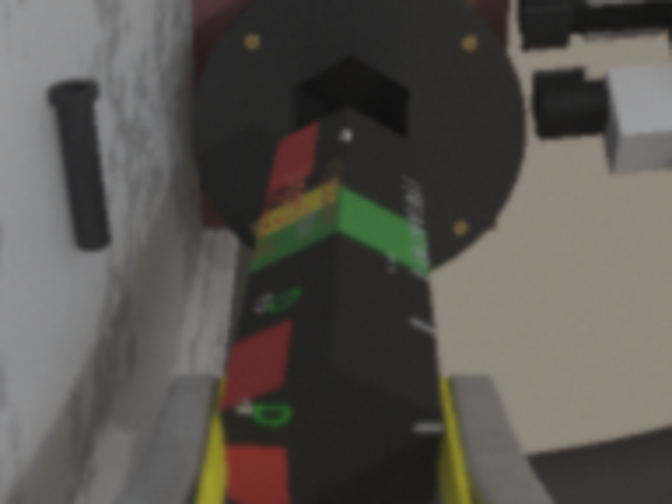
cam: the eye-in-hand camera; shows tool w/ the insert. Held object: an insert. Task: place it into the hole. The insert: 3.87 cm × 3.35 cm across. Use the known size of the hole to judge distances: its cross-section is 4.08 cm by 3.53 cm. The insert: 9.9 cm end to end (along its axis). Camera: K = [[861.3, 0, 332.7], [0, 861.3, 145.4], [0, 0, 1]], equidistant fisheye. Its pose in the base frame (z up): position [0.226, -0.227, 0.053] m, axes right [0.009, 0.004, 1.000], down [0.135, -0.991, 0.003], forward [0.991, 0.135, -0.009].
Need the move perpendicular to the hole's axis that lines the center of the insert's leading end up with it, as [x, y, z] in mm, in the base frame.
[-0.2, 0.5, 1.1]

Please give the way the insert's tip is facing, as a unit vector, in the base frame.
[0.85, 0.53, 0.03]

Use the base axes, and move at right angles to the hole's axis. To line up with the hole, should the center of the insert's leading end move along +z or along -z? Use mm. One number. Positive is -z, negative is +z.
-1.1

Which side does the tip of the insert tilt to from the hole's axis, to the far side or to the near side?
near side

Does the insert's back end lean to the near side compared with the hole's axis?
no

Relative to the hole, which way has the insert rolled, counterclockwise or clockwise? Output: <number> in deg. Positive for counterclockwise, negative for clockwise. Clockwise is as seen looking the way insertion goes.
0.0

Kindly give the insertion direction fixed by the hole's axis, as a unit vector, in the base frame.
[0.89, 0.45, 0.00]

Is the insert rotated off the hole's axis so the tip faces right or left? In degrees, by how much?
1.7 degrees right

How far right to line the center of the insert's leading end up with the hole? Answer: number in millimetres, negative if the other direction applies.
1.1
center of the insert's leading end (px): (346, 177)
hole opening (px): (349, 121)
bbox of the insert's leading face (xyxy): [279, 110, 414, 239]
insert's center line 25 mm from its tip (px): (344, 226)
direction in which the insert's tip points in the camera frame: [0.04, -0.41, 0.91]

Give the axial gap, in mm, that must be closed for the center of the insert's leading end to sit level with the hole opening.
Hard to tell at this size: roughly 40 to 67 mm. A closer look would settle it.
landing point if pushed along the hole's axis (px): (345, 122)
